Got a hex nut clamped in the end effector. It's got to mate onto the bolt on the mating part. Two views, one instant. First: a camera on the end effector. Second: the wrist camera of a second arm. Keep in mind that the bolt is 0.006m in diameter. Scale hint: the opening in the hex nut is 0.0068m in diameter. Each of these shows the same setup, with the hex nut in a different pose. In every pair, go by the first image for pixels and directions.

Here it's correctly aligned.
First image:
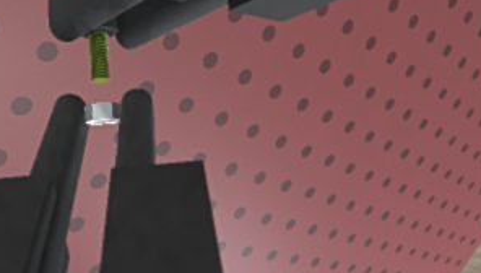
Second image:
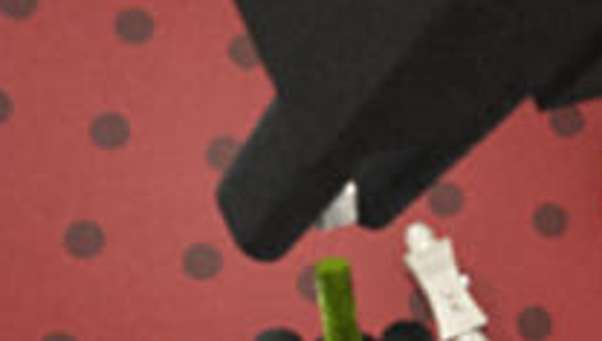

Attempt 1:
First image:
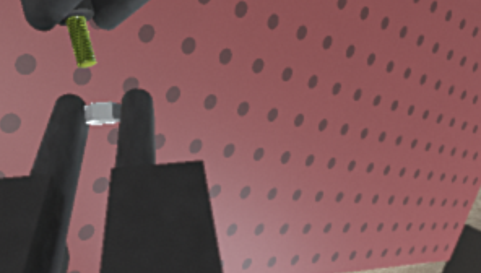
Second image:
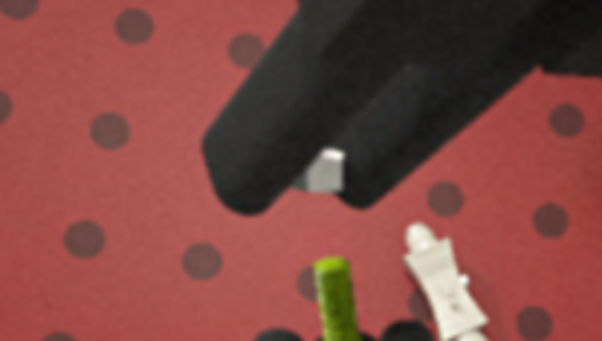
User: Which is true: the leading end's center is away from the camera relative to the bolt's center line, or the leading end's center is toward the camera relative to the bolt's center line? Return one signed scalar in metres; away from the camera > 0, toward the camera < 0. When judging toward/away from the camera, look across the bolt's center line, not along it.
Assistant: 0.001
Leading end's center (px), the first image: [102, 104]
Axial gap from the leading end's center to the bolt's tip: 0.013 m
